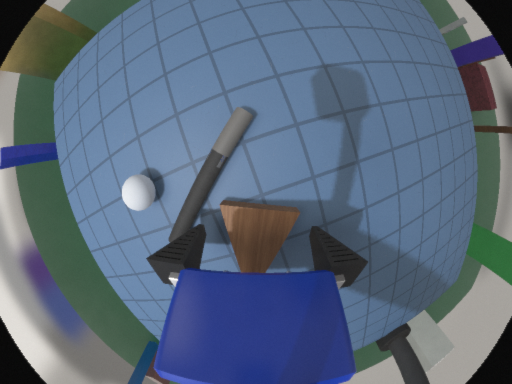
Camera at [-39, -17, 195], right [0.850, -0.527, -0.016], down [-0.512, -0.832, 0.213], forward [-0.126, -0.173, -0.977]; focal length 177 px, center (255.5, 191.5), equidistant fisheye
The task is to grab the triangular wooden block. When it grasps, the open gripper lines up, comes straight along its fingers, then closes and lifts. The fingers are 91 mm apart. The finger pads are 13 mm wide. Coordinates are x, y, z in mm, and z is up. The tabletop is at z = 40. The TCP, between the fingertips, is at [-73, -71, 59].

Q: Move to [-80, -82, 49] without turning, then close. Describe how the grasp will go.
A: It's held firmly, and lifts cleanly.

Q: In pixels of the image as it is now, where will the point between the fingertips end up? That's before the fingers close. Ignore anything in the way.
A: [257, 239]

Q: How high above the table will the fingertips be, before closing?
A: 9 mm

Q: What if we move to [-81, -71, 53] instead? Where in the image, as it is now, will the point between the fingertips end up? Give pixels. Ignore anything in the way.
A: [251, 233]
